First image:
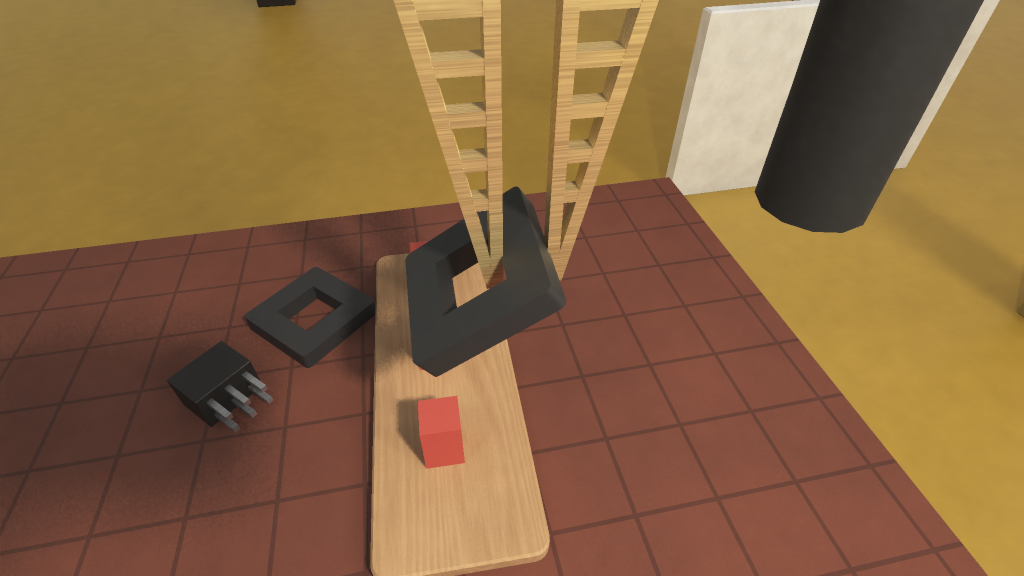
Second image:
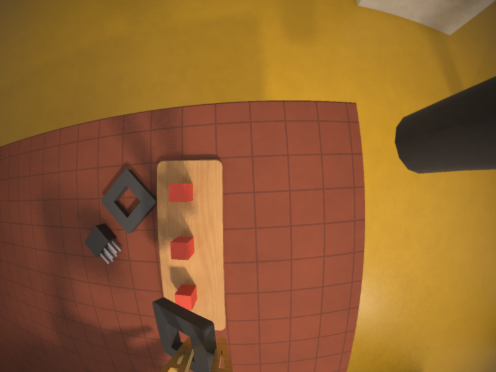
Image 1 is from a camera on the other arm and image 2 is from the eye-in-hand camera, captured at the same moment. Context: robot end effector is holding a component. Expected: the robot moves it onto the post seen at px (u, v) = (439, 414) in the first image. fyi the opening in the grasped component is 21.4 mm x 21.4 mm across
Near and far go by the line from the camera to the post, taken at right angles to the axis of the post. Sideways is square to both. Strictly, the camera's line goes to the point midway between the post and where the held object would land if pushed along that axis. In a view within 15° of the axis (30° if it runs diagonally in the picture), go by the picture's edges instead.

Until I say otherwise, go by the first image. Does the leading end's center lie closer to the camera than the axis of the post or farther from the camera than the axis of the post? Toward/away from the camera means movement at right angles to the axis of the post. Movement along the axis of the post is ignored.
farther

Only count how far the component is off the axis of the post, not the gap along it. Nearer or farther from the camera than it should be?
farther

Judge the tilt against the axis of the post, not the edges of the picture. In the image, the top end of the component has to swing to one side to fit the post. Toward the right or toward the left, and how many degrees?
Toward the right, 32.8°

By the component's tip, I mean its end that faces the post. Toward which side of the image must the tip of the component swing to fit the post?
Left

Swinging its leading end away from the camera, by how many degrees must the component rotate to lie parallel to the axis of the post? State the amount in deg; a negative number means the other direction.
-5.1

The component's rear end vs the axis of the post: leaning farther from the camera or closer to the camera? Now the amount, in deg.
closer, 5.1°
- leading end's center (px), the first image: (485, 286)
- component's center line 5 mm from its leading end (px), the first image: (475, 277)
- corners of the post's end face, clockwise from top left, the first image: (417, 400), (457, 395), (461, 429), (419, 435)
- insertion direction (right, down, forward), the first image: [0.01, 0.73, 0.68]
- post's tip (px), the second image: (183, 302)
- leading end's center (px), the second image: (190, 336)
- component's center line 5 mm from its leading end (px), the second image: (184, 339)
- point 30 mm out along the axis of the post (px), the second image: (172, 320)
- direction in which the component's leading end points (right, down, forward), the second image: [0.55, -0.06, 0.83]
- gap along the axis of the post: 53.5 mm
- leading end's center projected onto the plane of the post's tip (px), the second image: (204, 298)
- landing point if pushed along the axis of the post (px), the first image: (490, 394)

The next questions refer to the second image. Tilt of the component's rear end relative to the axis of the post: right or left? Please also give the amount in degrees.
left, 27.6°

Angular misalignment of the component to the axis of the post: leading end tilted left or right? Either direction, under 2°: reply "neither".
right
